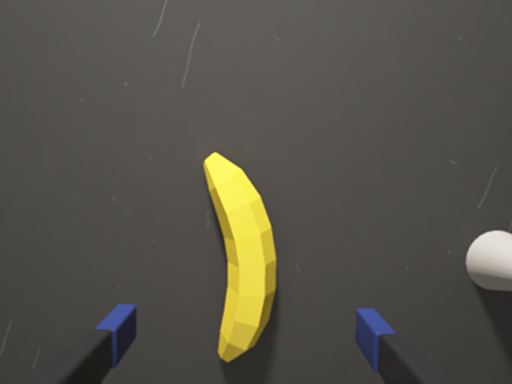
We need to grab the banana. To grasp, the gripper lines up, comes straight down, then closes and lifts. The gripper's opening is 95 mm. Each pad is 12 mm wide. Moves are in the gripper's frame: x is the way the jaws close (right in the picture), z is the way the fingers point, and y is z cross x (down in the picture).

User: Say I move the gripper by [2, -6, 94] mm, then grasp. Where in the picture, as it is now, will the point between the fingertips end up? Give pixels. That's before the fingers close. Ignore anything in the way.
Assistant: [251, 252]

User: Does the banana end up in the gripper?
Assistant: Yes.
